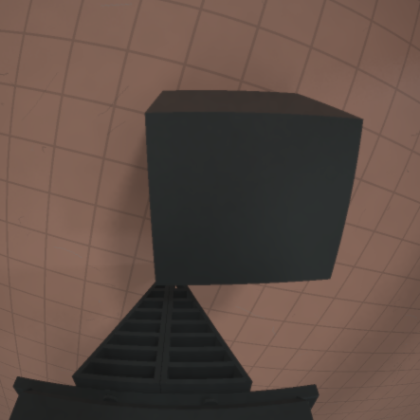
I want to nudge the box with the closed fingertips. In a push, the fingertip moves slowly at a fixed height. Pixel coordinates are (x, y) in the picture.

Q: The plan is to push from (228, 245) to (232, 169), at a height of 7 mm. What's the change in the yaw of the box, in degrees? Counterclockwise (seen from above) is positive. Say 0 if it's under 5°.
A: 0

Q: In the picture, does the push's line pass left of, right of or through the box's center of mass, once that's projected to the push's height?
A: Through it

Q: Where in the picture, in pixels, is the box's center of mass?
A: (240, 172)

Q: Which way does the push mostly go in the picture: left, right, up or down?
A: up
